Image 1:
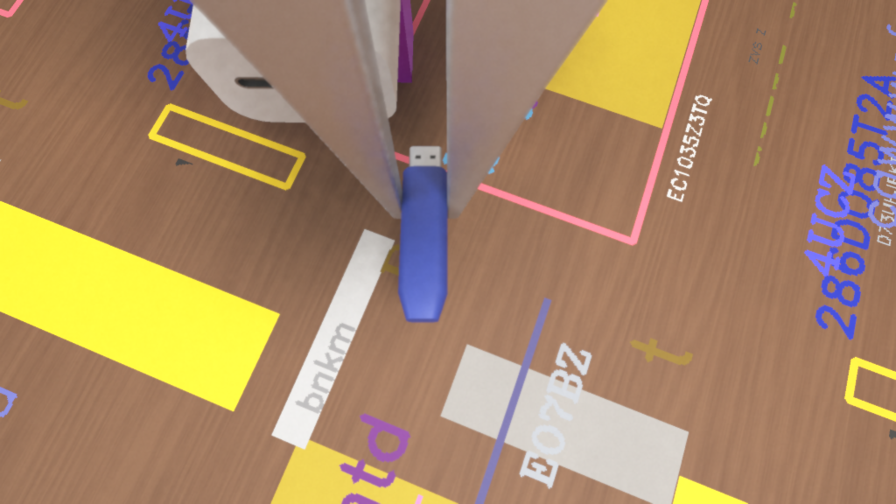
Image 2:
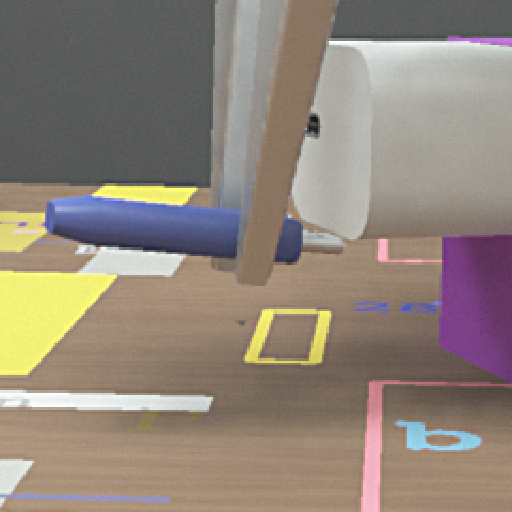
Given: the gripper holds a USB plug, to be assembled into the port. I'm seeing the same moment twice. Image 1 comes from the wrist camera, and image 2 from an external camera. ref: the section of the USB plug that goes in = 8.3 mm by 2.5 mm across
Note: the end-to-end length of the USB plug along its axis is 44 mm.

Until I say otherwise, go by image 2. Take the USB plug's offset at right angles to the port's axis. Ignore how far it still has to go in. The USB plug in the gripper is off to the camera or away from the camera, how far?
To the camera, 35 mm.
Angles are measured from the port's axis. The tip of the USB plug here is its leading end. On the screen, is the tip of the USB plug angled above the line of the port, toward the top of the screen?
No
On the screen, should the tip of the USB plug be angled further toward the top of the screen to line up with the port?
Yes
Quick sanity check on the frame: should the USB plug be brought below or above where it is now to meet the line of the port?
Above
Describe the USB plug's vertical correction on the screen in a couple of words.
Move it up
